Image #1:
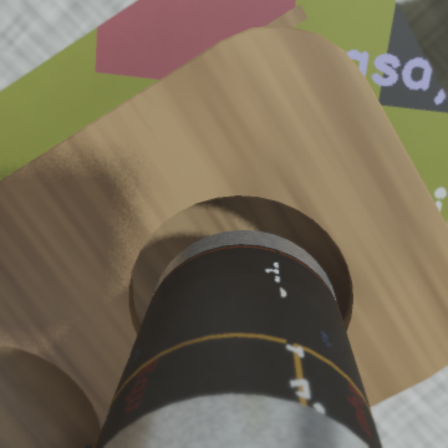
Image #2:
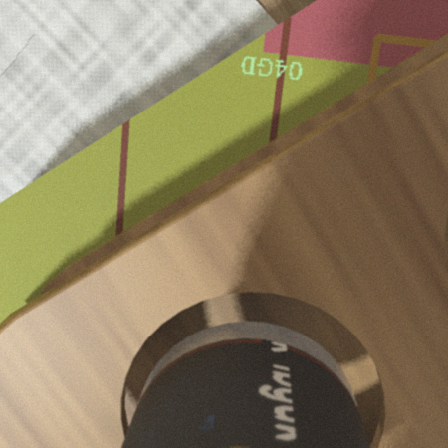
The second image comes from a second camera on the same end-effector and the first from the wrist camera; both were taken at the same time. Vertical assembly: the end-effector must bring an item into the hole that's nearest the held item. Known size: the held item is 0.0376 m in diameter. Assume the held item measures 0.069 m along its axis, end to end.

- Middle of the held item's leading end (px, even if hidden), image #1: [244, 310]
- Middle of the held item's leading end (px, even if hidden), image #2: [248, 416]
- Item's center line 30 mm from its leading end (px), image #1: [240, 426]
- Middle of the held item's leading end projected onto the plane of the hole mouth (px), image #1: [244, 306]
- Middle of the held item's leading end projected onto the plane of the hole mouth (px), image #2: [248, 411]
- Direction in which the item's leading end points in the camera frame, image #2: [0.01, -0.23, 0.97]
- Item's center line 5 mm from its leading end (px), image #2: [247, 433]
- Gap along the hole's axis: 1.5 mm
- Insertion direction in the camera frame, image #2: [0.01, -0.23, 0.97]
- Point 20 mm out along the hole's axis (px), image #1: [237, 366]
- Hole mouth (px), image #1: [240, 302]
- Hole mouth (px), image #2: [252, 416]
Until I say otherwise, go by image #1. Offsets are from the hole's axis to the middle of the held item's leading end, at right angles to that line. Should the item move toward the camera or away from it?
toward
